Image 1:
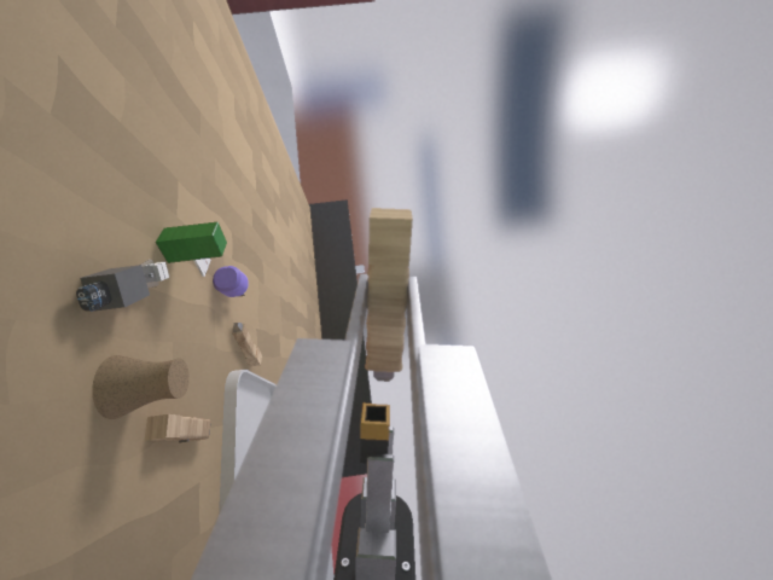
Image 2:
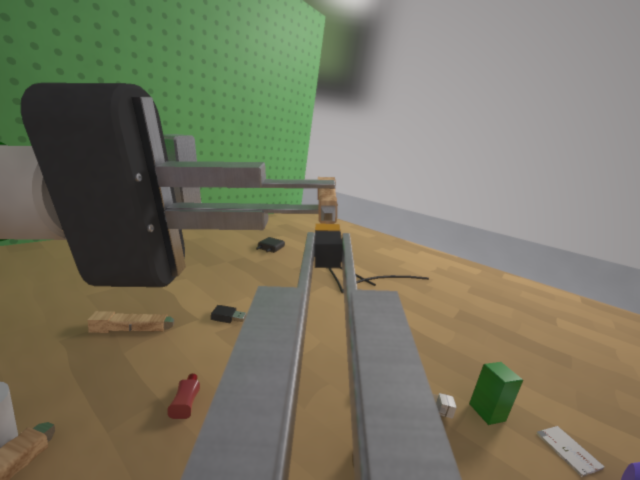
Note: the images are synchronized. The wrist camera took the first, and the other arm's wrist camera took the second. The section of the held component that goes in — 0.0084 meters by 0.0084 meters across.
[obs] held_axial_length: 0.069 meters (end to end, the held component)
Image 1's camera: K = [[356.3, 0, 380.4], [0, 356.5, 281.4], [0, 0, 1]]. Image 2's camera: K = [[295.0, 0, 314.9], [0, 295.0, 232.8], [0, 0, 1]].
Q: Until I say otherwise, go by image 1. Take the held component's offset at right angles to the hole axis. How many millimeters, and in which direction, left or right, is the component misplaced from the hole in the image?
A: 2.5 mm, right
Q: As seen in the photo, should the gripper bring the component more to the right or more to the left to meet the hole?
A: It should bring it more to the left.
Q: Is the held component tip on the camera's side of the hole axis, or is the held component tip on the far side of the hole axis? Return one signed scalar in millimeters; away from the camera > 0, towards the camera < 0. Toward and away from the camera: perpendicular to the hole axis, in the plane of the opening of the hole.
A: +1.0
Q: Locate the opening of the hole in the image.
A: (376, 413)
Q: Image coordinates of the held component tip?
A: (383, 377)
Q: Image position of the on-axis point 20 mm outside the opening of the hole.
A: (377, 377)
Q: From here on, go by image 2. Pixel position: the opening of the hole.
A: (327, 234)
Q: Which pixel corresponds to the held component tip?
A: (328, 216)
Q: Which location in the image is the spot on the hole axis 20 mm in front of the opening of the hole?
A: (326, 220)
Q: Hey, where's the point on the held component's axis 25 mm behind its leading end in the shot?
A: (327, 203)
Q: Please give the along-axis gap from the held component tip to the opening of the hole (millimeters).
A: 19.0
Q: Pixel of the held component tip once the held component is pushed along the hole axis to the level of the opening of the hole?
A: (329, 230)
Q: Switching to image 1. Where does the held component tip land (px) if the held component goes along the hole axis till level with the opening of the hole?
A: (381, 412)
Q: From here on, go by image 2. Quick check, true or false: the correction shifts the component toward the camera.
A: False
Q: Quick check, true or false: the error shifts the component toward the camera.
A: True
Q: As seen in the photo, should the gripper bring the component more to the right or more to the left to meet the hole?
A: It should bring it more to the left.
